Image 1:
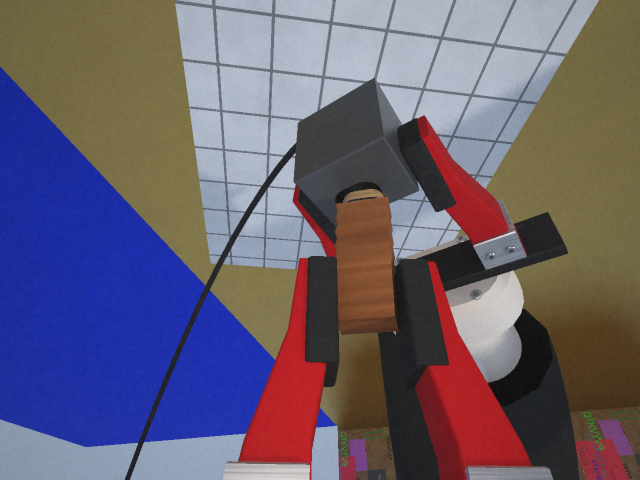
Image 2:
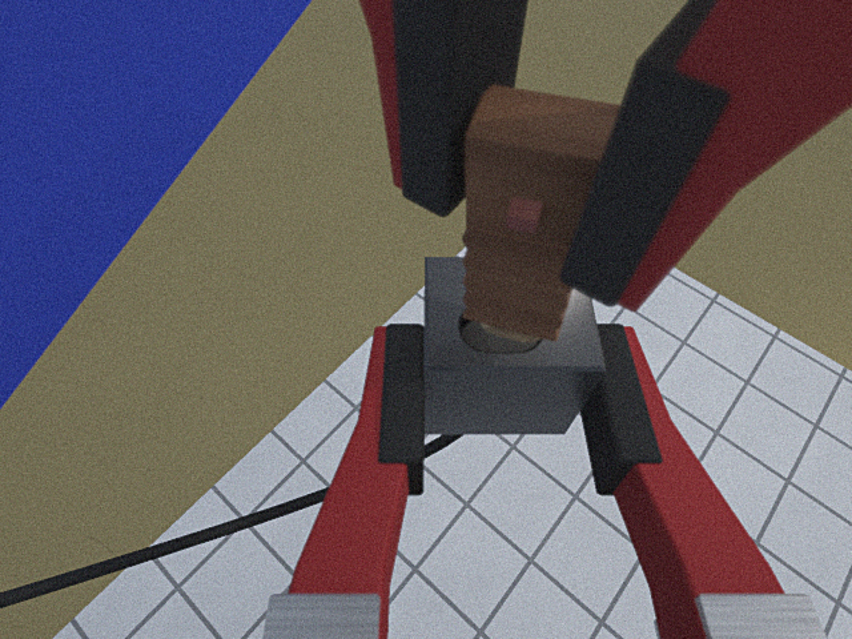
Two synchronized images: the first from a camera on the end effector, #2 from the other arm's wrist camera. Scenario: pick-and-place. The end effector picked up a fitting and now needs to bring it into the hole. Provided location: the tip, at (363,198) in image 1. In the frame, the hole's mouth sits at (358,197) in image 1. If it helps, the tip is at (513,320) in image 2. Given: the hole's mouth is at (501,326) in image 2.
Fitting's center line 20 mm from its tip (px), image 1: (364,243)
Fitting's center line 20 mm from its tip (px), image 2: (522,262)
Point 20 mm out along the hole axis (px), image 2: (515,267)
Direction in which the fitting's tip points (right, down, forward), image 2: [0.07, 0.50, 0.86]
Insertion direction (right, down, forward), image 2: [0.00, 0.53, 0.85]
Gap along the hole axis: 2.0 mm
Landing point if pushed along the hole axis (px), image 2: (512,325)
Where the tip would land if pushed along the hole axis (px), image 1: (363,194)
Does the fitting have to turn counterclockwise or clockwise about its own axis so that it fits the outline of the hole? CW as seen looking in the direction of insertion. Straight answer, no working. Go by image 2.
Counterclockwise
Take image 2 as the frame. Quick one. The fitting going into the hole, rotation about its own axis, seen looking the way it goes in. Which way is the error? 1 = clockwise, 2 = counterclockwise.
1
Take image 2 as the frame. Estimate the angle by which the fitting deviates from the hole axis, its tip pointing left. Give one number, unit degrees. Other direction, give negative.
-3
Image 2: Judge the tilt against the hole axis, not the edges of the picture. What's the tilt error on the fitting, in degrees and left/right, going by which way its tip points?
3° right
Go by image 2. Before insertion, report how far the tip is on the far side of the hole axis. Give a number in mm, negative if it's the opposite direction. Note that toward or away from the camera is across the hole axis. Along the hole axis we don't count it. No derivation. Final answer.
0.9
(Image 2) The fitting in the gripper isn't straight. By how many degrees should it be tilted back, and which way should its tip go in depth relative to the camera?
3°, tip toward the camera
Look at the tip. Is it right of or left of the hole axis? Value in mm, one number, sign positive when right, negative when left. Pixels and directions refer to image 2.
2.1
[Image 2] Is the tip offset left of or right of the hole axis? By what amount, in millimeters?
2.1 mm right
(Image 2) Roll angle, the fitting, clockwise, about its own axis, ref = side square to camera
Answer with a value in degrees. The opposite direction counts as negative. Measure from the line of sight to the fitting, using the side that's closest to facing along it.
7
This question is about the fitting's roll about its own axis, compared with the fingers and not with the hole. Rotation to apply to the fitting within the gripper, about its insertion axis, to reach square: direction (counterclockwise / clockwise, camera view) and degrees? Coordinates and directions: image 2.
clockwise, 17°
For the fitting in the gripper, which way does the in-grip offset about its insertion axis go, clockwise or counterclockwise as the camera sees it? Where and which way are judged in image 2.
counterclockwise
